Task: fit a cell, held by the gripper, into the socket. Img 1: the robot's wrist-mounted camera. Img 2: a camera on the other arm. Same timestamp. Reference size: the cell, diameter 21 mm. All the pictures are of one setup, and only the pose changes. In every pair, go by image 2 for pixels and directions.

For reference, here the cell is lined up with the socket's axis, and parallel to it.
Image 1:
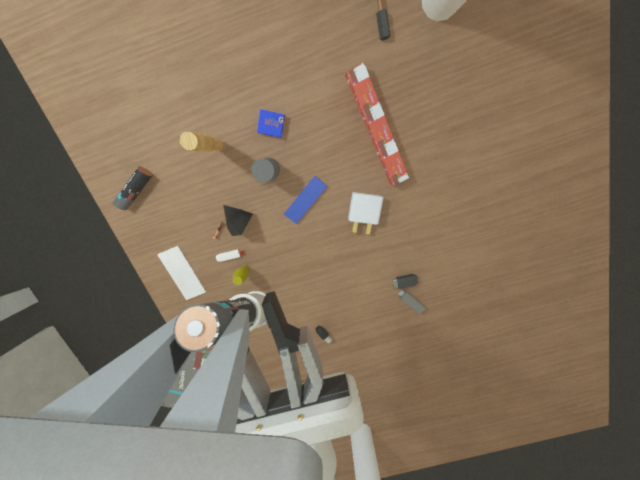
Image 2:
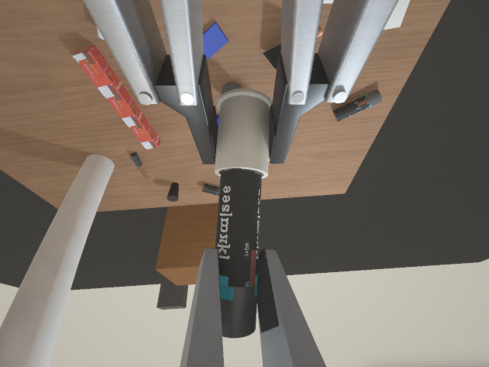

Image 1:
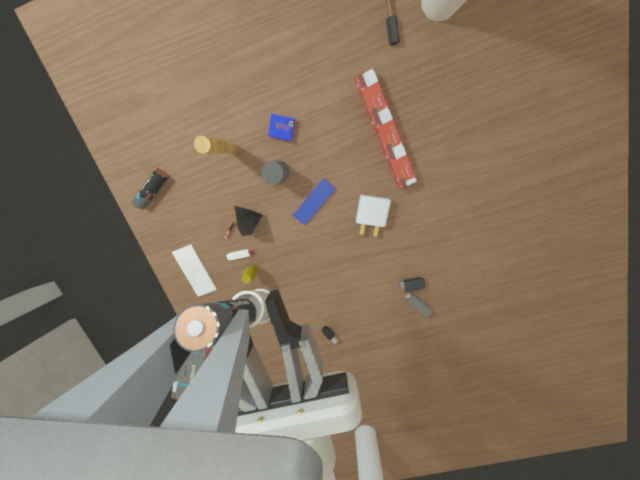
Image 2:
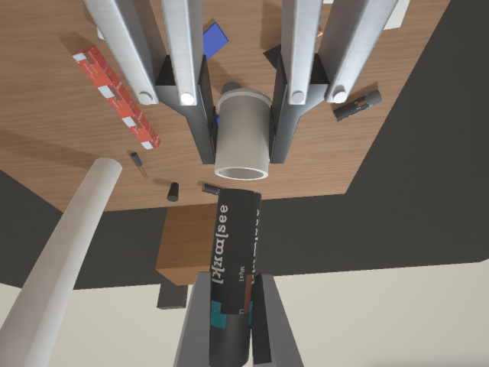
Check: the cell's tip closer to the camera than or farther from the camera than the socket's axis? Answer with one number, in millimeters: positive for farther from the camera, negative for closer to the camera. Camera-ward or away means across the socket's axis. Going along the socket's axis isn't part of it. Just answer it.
-2
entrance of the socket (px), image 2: [241, 174]
